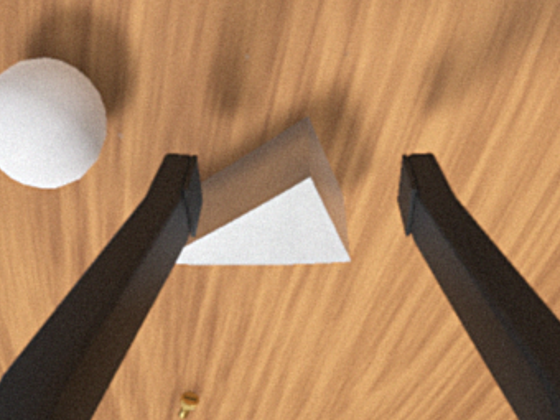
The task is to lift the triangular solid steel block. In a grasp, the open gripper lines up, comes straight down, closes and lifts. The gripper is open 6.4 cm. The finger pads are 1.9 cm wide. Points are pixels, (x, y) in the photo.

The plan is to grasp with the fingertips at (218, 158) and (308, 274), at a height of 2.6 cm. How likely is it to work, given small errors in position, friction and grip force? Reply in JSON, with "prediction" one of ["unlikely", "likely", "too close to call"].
{"prediction": "likely"}
